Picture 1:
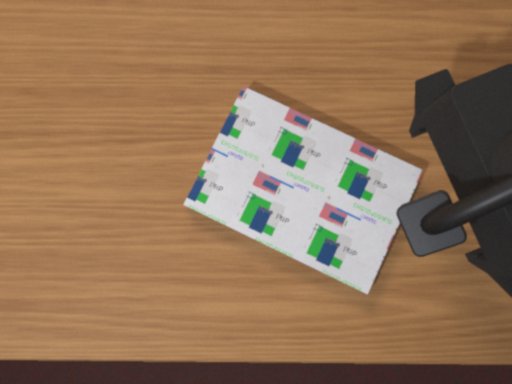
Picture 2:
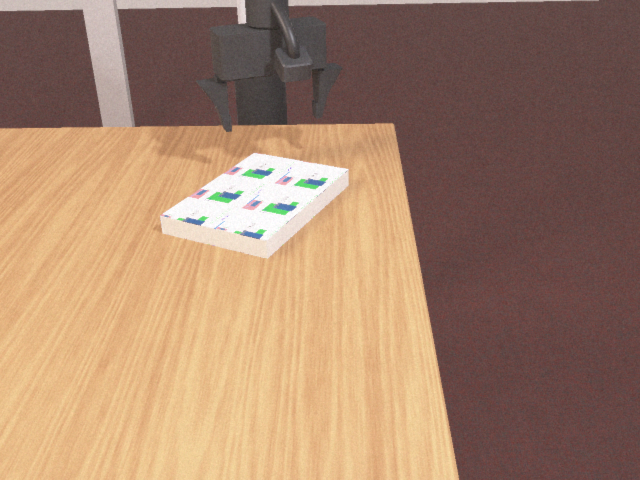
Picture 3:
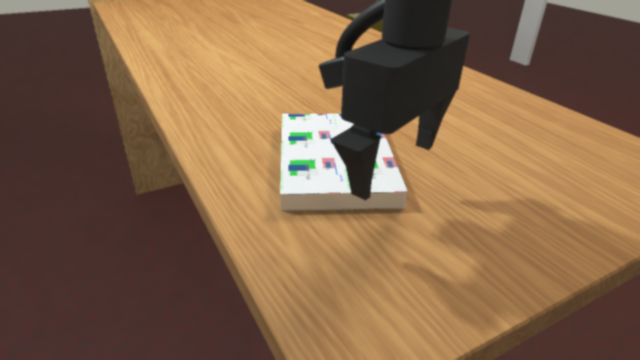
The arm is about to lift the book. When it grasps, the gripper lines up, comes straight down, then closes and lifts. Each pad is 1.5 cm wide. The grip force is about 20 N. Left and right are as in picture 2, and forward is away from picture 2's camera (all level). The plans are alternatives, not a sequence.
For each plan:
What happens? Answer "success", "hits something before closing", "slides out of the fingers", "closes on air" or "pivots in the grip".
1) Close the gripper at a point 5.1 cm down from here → slides out of the fingers
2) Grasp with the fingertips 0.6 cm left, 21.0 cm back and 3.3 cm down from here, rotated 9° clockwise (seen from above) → closes on air
